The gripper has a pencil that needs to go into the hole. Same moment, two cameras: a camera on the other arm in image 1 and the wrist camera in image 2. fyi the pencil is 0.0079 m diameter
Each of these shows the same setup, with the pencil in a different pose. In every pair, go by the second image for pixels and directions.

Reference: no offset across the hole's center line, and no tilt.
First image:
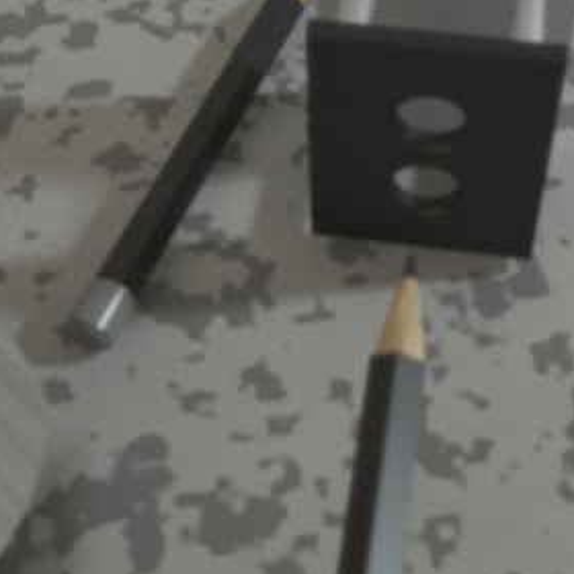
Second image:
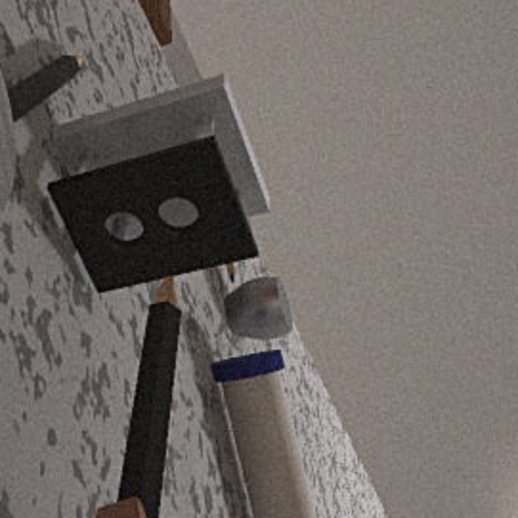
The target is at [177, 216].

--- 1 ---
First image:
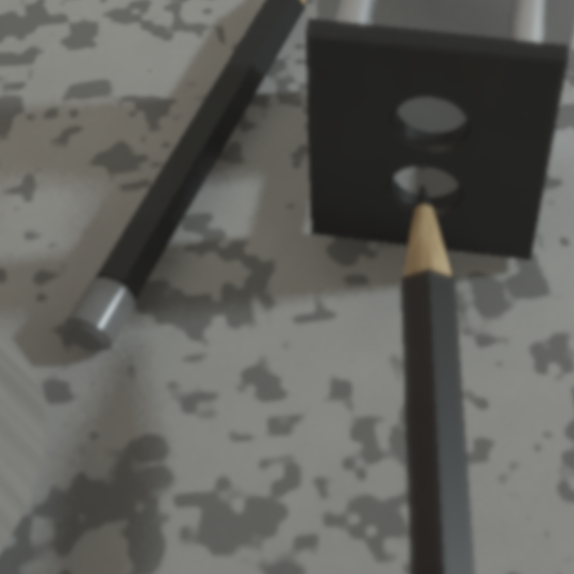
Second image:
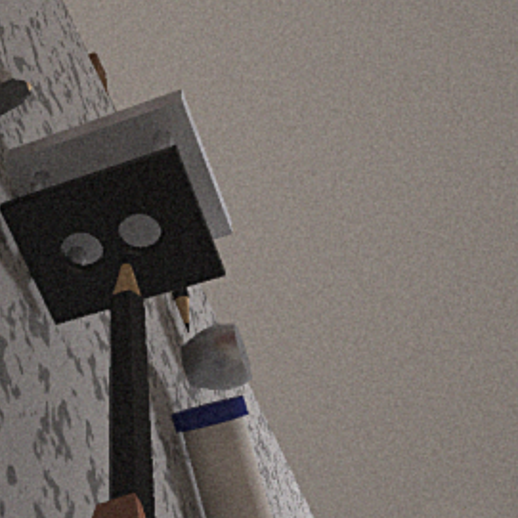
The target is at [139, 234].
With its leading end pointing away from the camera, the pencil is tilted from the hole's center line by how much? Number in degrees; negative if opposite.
-7

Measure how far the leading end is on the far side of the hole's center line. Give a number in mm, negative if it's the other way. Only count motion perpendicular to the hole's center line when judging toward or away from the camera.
1.4

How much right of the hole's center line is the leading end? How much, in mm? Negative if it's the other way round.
-2.8

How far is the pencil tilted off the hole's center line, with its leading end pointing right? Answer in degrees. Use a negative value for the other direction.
-4

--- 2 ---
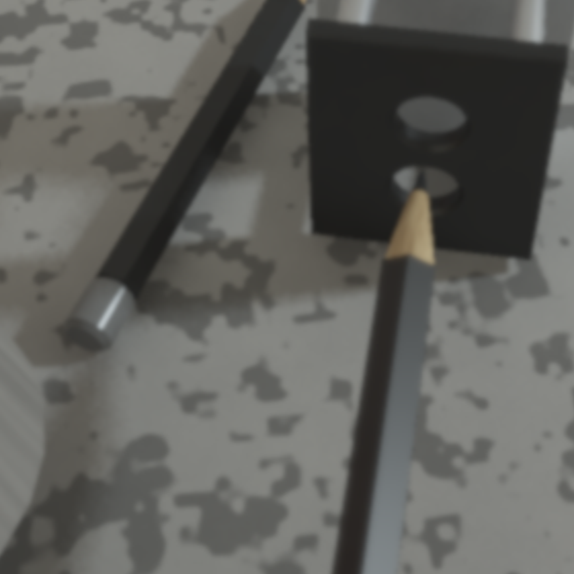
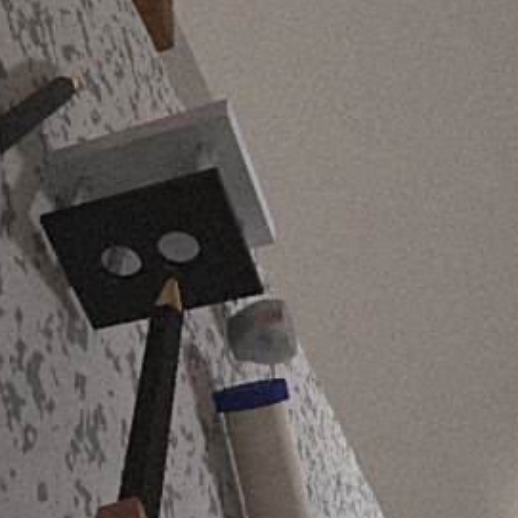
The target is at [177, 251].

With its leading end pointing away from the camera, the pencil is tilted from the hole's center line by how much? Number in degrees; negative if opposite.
0

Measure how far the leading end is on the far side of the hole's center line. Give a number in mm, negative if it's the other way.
0.0

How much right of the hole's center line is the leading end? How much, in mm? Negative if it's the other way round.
-0.4

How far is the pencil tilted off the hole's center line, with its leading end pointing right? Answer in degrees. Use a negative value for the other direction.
0

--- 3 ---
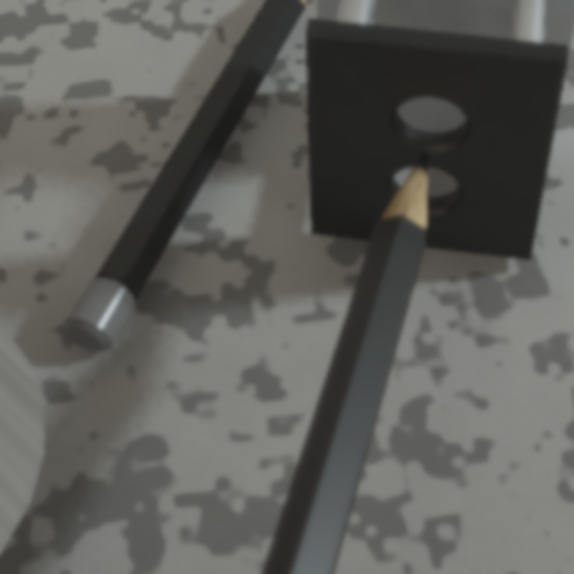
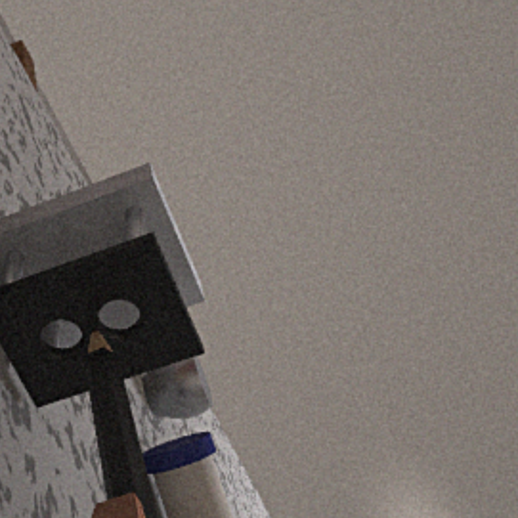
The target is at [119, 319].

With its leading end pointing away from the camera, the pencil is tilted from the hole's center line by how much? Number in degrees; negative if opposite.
8

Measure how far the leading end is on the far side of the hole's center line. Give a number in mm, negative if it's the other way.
1.8

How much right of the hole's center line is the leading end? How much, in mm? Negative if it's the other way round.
-6.2

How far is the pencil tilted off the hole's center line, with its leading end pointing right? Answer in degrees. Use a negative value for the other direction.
-5

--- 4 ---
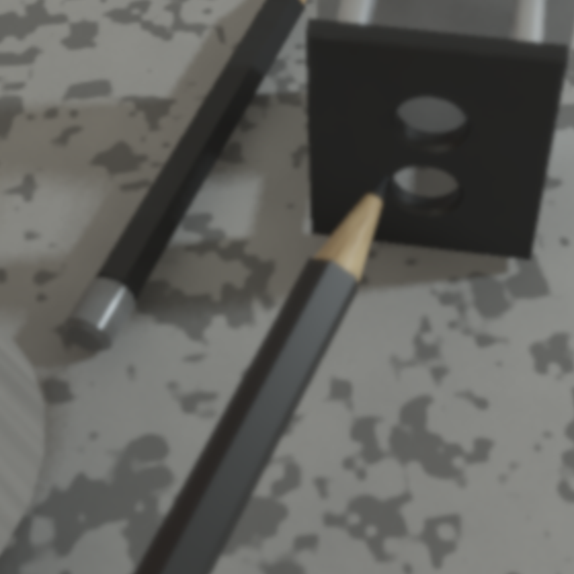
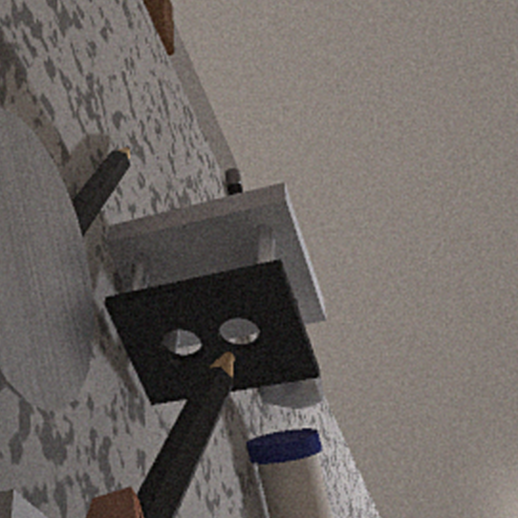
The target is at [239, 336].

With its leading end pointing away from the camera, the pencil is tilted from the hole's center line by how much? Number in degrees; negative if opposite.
14

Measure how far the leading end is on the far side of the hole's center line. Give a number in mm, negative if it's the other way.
-4.8

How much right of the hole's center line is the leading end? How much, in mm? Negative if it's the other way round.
-1.5

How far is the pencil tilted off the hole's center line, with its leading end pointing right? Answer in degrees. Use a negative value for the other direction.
11
